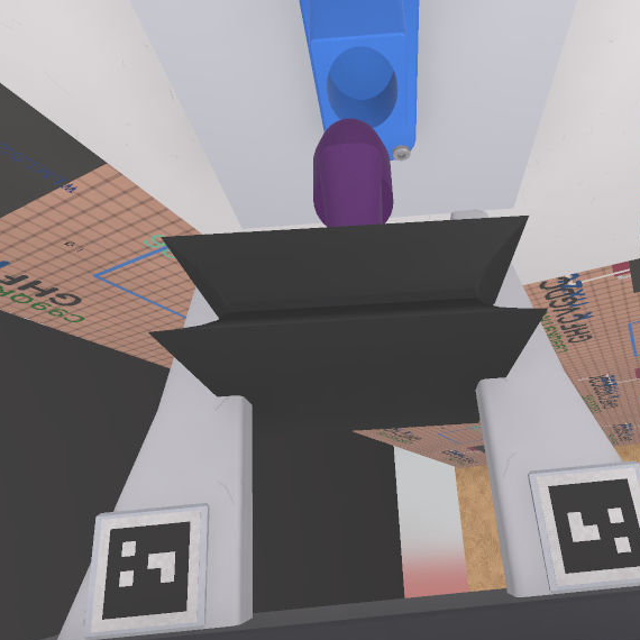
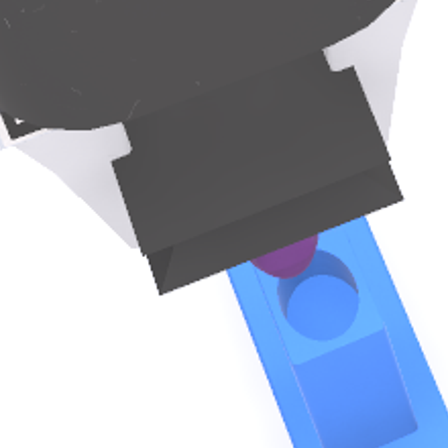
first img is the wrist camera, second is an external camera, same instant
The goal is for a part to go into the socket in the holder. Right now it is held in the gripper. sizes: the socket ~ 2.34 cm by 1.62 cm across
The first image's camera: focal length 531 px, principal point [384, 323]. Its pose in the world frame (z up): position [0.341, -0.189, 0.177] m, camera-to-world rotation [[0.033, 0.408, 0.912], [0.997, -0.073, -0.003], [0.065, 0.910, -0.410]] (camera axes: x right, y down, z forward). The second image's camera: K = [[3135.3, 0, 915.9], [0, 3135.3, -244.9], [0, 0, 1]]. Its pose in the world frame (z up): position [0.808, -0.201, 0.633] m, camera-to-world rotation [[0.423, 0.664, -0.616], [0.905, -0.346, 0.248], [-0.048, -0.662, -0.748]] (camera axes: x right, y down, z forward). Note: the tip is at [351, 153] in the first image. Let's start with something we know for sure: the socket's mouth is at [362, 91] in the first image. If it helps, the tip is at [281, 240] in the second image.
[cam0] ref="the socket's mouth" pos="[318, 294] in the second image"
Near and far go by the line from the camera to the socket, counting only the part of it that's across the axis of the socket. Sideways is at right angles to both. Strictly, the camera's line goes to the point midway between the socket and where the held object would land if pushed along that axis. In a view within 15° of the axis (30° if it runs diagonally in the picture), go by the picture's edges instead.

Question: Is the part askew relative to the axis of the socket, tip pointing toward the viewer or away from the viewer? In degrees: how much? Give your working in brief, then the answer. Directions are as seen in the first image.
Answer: Tip at [351, 153]
50 mm back along its center line: [361, 381]
If it were straight, that would be at [363, 381]
The difference has a component of 0.0 px toward the viewer
At about 1.83 px/mm, that's 0.0 / 1.83 = 0.0 mm
Its tail end leans asin(0.0 / 50) = 0° that way
Answer: 0°
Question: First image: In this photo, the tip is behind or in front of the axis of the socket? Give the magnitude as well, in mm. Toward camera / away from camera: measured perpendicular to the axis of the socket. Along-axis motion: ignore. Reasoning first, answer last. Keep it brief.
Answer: The first image: tip at [351, 153], socket at [362, 91]
The second image: tip at [281, 240], socket at [318, 294]
Let g be the gap along the axis, d the offset away from the first image's camera, and s the offset to the right in the first image
s ≈ -3.2 mm
In the first image it looks 11.7 mm out along the axis: 0.67 g + 0.74 d + 0.01 s = 11.7
In the second image it looks 12.9 mm out along the axis: 0.56 g - 0.83 d - 0.01 s = 12.9
Solving: g = 19.8 mm, d = -2.1 mm
Answer: 2.1 mm in front
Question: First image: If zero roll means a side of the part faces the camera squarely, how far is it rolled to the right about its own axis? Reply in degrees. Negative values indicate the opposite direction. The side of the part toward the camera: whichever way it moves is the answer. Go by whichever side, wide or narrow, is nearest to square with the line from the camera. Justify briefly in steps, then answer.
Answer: Across its tip, its midline runs from [320, 155] to [382, 151]
Square to the camera, that would run from [320, 154] to [382, 152]
So it's rolled about 2° to the left
Answer: -2
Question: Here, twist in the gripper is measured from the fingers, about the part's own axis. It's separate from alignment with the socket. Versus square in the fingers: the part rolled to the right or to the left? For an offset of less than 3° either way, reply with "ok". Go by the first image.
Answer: ok
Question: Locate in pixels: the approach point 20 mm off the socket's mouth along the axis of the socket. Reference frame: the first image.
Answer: [367, 160]
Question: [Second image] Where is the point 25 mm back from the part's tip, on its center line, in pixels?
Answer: [255, 171]
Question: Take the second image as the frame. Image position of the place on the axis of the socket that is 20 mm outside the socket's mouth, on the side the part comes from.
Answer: [299, 241]
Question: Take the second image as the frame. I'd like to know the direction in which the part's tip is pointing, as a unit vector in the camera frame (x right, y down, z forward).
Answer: [0.05, 0.66, 0.75]
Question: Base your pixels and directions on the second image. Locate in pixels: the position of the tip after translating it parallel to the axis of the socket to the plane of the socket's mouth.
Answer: [300, 292]
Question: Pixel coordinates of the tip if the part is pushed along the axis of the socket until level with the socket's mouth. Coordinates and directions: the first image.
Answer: [348, 84]
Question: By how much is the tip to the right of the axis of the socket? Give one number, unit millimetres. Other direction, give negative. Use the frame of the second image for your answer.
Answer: -3.2
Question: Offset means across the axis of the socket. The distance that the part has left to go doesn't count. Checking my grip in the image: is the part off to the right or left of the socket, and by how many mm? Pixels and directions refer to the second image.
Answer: Left, 3.2 mm
